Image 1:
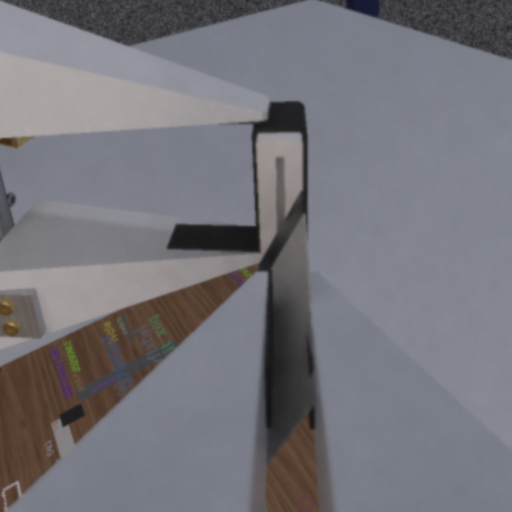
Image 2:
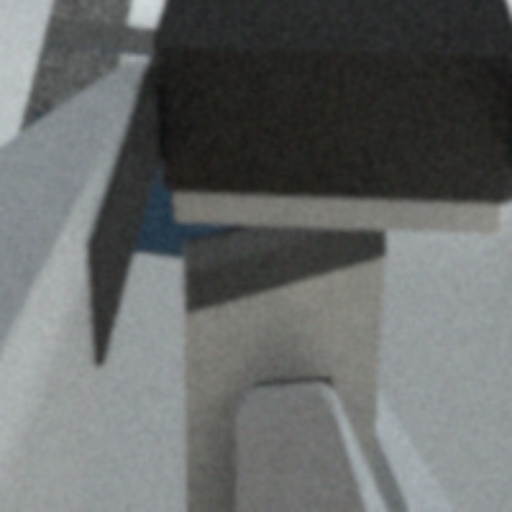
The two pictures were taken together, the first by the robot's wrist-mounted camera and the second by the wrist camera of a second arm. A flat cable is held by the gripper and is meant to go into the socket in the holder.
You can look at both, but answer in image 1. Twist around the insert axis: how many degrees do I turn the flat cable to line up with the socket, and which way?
26°, counterclockwise
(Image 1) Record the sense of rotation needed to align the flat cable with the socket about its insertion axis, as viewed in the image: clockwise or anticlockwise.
anticlockwise
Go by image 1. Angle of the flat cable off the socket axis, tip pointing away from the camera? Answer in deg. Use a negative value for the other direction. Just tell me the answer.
-2
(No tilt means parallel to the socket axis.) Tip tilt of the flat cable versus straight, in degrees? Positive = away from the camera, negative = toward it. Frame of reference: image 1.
-2°
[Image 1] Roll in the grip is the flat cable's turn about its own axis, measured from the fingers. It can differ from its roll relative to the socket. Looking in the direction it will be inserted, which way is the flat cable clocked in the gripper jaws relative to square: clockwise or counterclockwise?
Clockwise
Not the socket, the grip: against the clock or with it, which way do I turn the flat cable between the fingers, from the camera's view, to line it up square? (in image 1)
against
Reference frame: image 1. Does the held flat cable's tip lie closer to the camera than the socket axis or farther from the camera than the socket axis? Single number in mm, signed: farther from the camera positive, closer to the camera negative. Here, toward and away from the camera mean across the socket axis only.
5.7
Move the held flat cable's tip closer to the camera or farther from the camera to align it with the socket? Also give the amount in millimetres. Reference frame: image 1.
5.7 mm closer
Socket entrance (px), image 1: (280, 205)
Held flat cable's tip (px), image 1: (280, 229)
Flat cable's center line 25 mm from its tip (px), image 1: (280, 298)
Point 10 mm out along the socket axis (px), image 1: (280, 226)
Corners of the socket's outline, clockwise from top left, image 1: (275, 158), (283, 158), (285, 248), (278, 248)
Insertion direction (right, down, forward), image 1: [0.09, -0.39, 0.92]
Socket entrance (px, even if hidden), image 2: (336, 194)
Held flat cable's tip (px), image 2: (289, 214)
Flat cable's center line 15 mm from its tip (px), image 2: (287, 315)
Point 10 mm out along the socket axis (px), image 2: (336, 263)
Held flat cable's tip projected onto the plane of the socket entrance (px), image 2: (289, 193)
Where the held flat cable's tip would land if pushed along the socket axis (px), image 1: (280, 223)
